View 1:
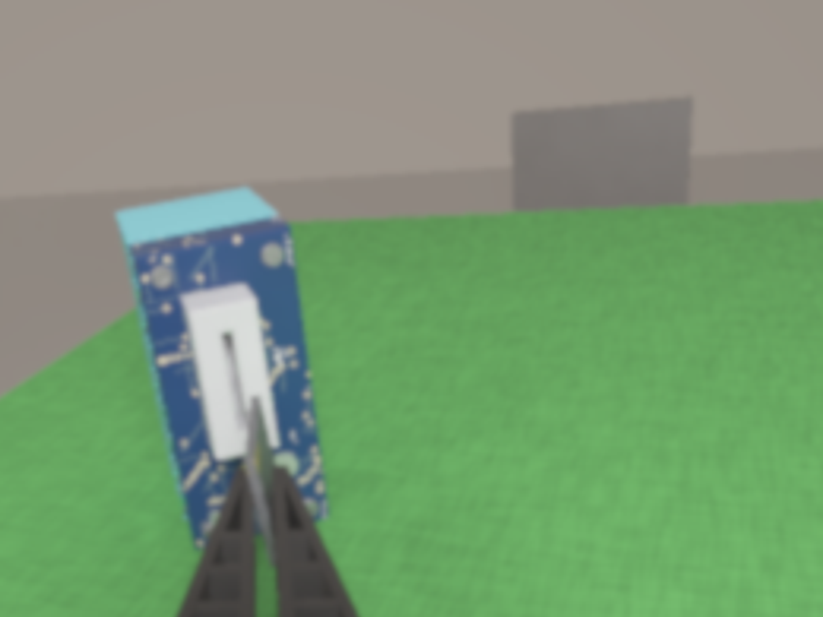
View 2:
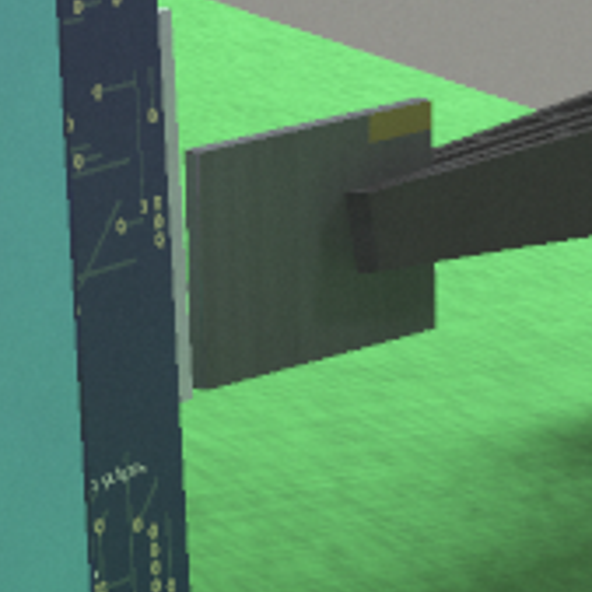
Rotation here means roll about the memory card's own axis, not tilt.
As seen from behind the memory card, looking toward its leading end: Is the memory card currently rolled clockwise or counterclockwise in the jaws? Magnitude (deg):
Counterclockwise, 11°
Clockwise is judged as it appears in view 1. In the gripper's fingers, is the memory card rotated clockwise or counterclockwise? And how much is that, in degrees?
Counterclockwise, 11°
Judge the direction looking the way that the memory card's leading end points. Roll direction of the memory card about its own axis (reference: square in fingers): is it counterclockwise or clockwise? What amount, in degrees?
Counterclockwise, 11°
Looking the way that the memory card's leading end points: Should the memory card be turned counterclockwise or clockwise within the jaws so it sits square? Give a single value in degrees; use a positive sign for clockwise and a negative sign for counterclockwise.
11
